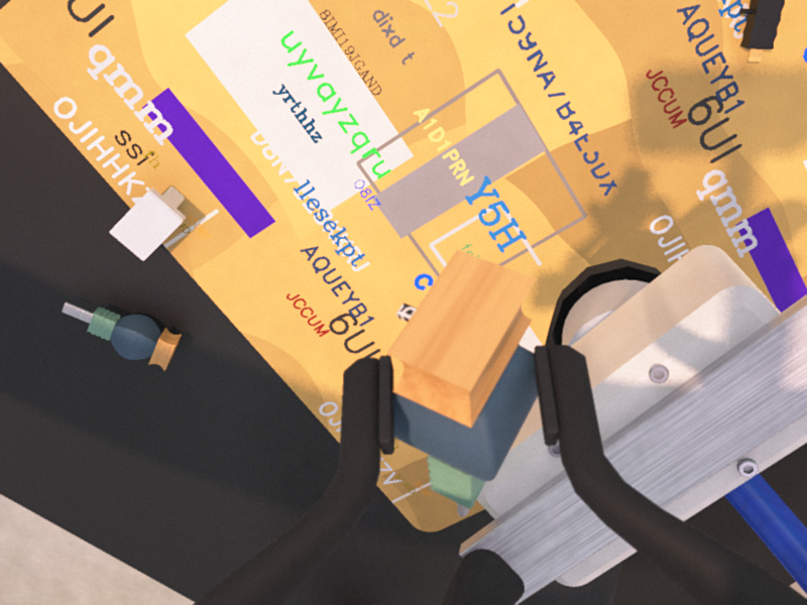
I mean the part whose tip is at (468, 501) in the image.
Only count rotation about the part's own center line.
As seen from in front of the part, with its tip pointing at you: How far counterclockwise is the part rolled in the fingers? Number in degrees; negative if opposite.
30

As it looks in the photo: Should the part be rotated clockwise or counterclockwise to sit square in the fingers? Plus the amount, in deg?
30 degrees counterclockwise

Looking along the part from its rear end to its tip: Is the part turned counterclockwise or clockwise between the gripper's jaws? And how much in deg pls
30 degrees clockwise
